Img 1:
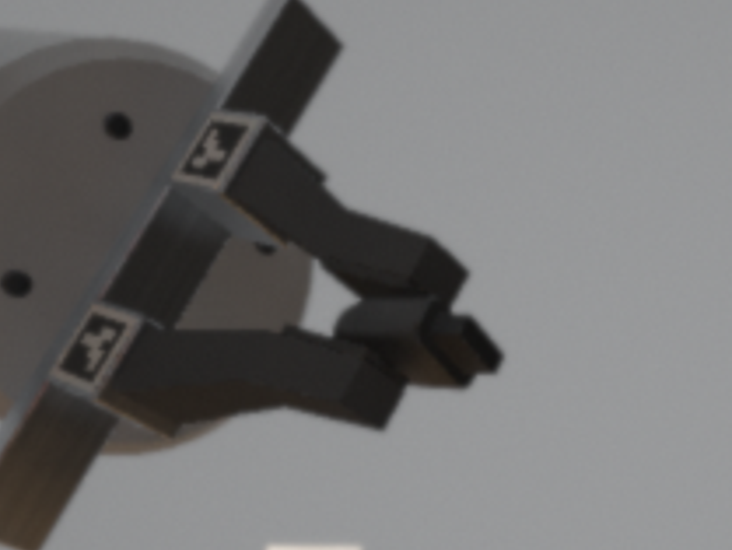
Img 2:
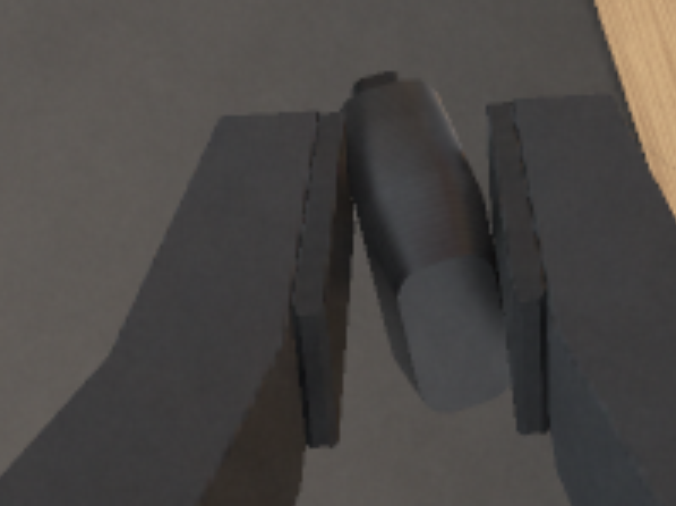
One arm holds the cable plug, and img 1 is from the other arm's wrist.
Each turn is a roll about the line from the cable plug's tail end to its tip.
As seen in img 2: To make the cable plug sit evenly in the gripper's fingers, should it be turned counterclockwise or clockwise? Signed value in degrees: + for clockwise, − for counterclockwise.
7.9
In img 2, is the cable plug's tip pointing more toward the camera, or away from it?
away
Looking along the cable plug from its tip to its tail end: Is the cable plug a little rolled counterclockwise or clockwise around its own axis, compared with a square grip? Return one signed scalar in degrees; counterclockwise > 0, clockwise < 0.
-7.9
